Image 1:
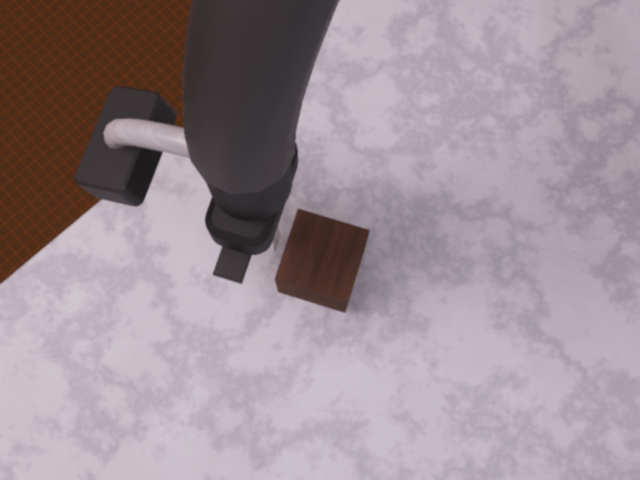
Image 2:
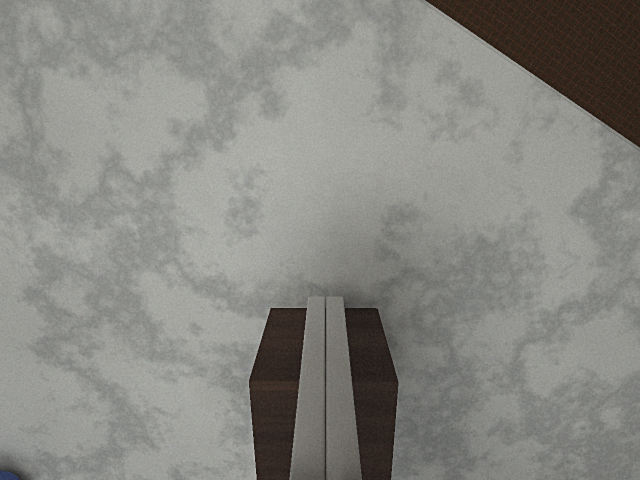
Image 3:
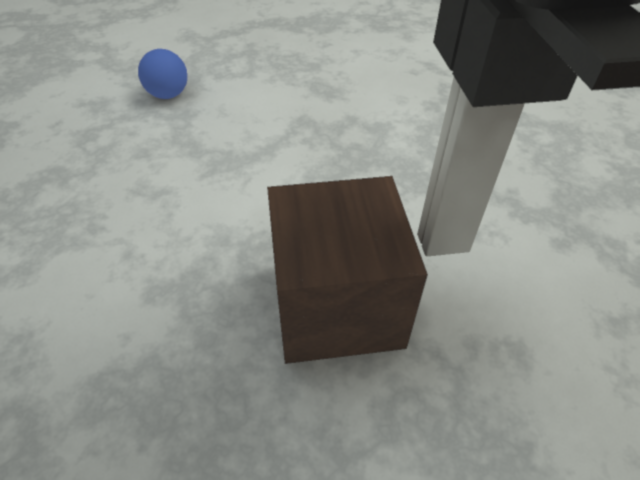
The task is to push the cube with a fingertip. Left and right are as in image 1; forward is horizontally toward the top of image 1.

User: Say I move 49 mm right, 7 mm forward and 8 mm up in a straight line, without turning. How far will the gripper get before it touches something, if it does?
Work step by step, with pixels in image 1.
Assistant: Path of the gripper's tip: (265, 240) to (336, 227)
Height above the table: 36 mm to 44 mm
After 9 mm, a finger hits the cube at (290, 240).
Answer: About 9 mm
